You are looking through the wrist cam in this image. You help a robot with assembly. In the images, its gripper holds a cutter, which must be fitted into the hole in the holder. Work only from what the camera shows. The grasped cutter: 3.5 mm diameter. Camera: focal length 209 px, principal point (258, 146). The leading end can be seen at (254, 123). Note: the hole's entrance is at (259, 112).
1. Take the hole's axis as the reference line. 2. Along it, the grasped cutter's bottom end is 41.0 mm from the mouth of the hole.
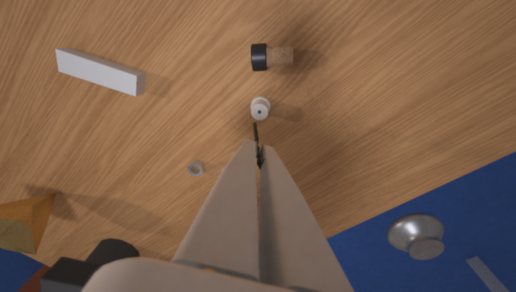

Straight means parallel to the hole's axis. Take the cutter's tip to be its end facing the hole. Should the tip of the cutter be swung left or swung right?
It should be swung right.
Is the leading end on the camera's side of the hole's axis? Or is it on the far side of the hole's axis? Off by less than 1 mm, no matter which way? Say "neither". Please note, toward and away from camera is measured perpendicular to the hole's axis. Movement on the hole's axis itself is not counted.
Camera's side
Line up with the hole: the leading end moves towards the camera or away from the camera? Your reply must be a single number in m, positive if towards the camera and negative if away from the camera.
-0.0039
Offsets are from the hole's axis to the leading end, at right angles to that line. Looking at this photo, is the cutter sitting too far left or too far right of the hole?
It's sitting too far left.
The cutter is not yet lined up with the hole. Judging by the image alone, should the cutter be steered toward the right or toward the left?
Toward the right
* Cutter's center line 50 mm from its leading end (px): (258, 155)
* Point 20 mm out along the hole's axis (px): (258, 119)
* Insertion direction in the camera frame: [0.06, -0.48, 0.87]
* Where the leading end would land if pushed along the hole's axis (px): (257, 108)
